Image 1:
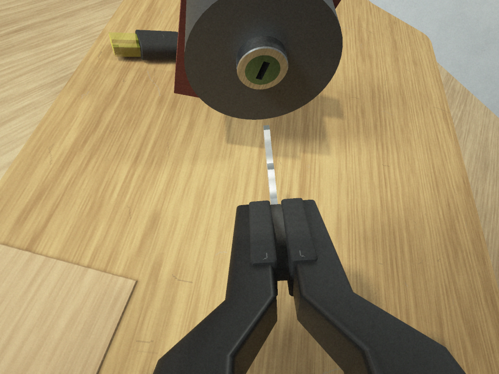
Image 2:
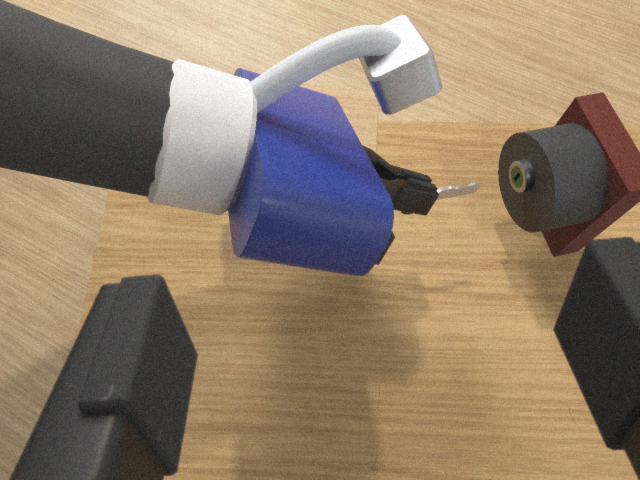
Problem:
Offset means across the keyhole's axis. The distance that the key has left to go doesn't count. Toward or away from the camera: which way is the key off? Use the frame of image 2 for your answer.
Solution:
Away from the camera
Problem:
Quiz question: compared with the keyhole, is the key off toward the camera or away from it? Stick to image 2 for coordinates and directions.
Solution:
Away from it
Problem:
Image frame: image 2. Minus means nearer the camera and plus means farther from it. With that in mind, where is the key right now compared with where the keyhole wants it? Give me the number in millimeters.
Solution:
+2.0 mm
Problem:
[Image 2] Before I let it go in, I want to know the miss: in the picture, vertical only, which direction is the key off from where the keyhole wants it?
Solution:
Down
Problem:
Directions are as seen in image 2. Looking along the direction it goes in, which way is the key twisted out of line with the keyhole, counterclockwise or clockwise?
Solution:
It's twisted 24° counterclockwise out of line.
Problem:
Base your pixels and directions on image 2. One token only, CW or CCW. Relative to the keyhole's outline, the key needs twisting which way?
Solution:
CW
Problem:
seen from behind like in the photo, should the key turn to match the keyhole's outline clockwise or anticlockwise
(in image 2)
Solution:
clockwise
